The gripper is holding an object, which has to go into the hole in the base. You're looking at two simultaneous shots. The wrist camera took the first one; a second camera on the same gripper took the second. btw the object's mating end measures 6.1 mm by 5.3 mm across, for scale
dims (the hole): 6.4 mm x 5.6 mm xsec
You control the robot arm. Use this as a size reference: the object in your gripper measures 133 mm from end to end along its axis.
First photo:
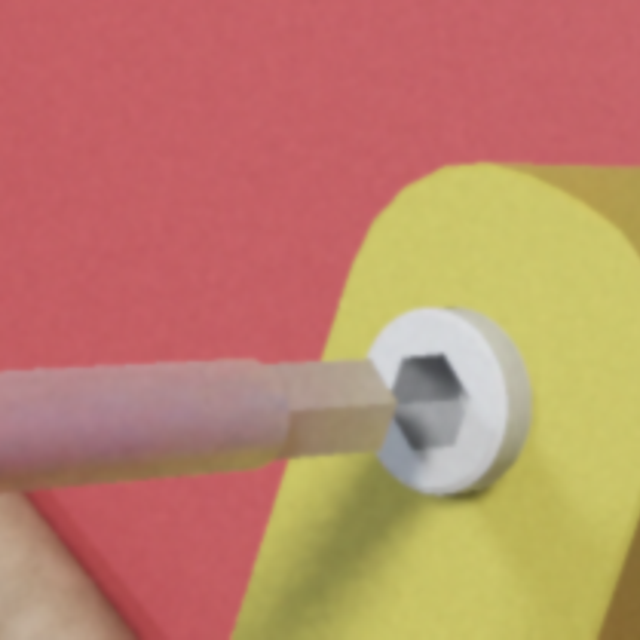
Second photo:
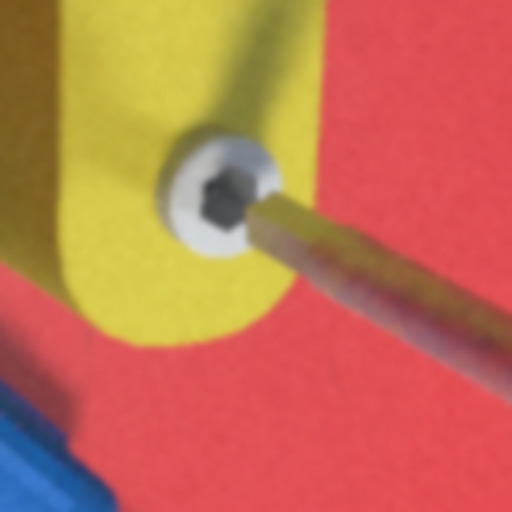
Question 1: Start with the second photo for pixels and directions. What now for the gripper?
It's lined up and straight, so push it straight in.
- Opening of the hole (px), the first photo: (427,401)
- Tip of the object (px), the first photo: (359,406)
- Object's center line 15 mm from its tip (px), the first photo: (187,418)
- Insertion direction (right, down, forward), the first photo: [0.70, 0.08, 0.71]
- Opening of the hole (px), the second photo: (229,198)
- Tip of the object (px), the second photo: (270,221)
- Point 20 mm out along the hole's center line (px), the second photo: (361,272)
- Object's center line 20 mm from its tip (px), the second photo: (407,299)
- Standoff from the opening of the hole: 6 mm
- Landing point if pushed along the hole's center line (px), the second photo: (229,198)
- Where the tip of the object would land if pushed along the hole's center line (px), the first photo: (427,401)
